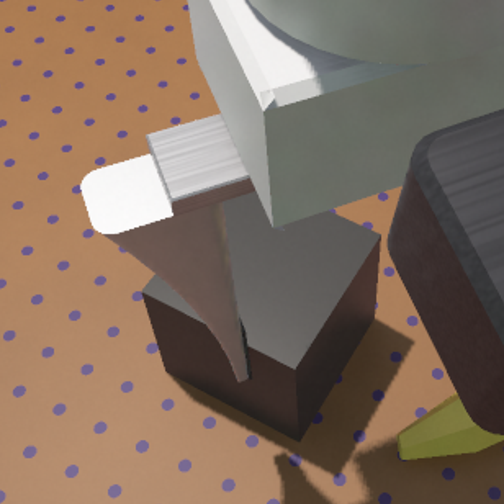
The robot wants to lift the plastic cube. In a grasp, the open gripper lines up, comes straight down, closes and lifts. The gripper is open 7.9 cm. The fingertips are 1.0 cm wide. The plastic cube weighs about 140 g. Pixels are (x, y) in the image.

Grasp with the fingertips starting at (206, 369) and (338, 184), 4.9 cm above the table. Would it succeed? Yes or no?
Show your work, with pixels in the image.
Way in: clear.
The fingers overlap it by 0.5 cm from their tips.
Width at the pads: 5.3 cm
Once gripped, the pads press on it head-on.
Weight: about 140 g
Center of mass: (269, 305), 0.3 cm horizontally from the middle of where it's gripped
The pads can hold that.
Answer: Yes
